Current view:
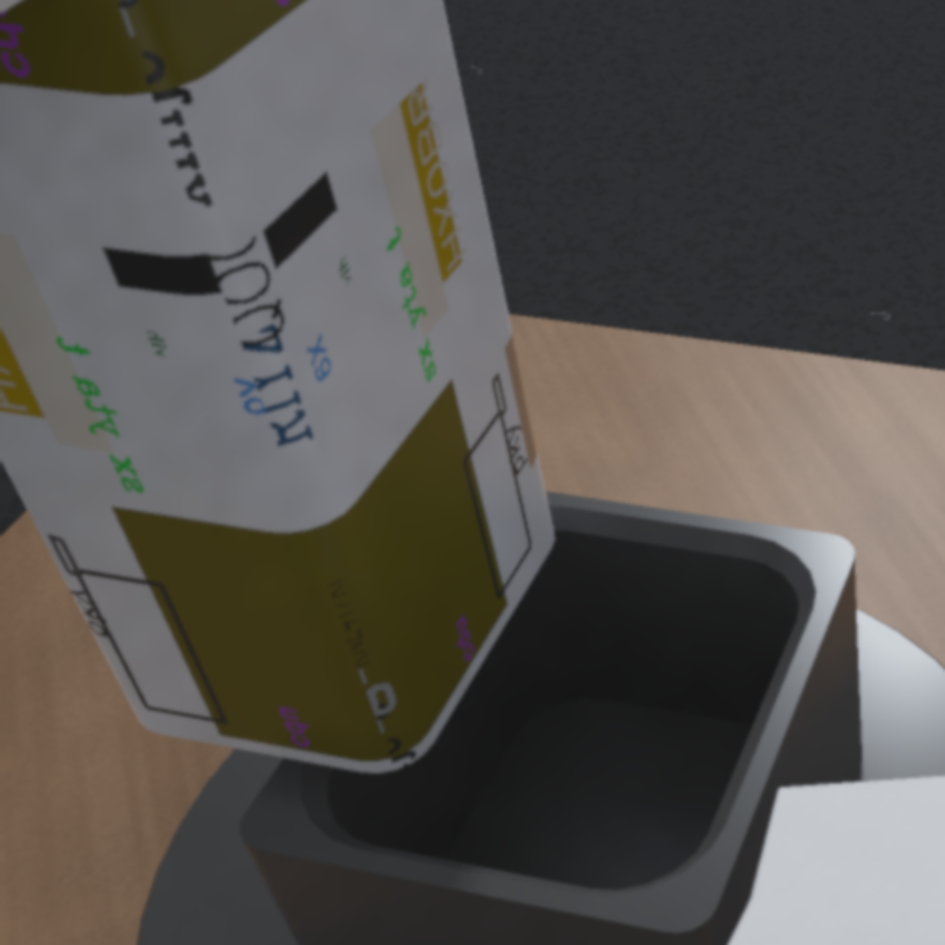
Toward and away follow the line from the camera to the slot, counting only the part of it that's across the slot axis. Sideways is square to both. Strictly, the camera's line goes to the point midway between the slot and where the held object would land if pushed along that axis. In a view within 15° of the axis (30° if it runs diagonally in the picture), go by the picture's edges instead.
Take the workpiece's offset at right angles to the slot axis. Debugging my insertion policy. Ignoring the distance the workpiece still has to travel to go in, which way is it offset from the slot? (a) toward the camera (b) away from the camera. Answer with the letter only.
b
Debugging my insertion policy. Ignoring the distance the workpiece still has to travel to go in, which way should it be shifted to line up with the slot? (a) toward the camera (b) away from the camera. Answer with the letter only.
a
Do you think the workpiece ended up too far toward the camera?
No
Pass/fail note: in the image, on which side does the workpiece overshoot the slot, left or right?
Left
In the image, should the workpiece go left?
No
